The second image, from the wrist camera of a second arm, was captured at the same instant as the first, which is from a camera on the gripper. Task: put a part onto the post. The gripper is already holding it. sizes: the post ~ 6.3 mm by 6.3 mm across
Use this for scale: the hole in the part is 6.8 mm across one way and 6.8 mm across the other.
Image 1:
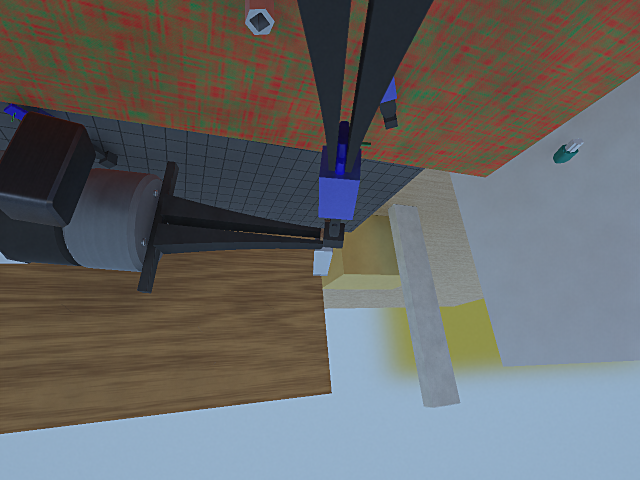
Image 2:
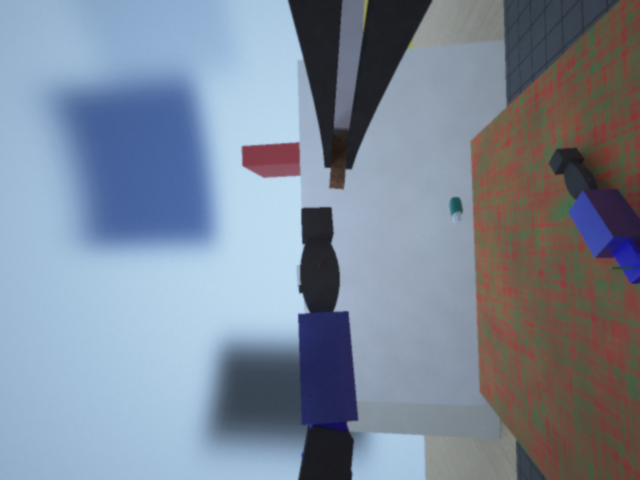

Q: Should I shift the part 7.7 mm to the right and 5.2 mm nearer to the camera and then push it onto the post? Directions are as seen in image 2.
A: No. Swing the part's back end 8 deg to the left, pivoting on its leading end. Turn it 3 deg anticlockwise, as seen from its back end. Then make that move, and slide it straight on.
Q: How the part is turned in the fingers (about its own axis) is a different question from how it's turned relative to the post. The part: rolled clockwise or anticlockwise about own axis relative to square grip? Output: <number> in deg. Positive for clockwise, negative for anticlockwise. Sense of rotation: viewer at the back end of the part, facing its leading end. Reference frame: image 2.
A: 0
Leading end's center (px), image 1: (333, 239)
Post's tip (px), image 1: (325, 233)
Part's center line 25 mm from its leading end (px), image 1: (335, 220)
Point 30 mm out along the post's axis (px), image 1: (327, 216)
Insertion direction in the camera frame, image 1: [-0.03, 0.32, 0.95]
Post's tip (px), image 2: (336, 185)
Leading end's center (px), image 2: (315, 213)
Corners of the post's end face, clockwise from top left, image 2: (329, 181), (344, 182), (343, 189), (329, 188)
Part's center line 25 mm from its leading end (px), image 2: (319, 271)
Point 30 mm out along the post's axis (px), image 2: (331, 254)
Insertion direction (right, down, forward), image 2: [0.08, -0.94, 0.33]
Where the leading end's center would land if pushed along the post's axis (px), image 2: (318, 189)
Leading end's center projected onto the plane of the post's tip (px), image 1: (332, 244)
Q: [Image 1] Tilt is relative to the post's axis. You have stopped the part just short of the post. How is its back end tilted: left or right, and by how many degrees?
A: Left, 3°
